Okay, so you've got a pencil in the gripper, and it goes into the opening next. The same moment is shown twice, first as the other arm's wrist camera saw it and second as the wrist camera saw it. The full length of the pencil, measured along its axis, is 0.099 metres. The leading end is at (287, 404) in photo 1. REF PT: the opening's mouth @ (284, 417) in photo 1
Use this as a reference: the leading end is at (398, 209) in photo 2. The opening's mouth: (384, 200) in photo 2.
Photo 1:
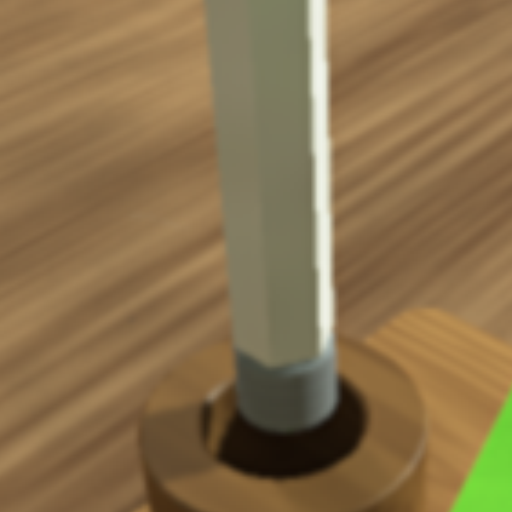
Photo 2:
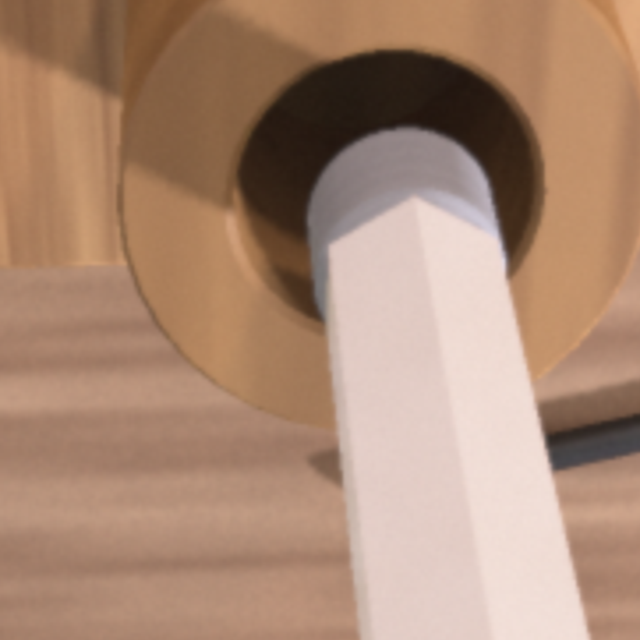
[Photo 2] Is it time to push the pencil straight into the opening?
Yes. It's lined up and straight, so guide it straight in.
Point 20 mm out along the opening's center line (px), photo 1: (274, 275)
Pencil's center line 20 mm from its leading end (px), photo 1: (279, 258)
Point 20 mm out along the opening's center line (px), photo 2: (406, 362)
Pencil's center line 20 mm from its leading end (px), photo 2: (425, 373)
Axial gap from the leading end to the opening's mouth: 1 mm
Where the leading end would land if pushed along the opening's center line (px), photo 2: (396, 198)
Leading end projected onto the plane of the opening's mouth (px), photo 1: (288, 413)
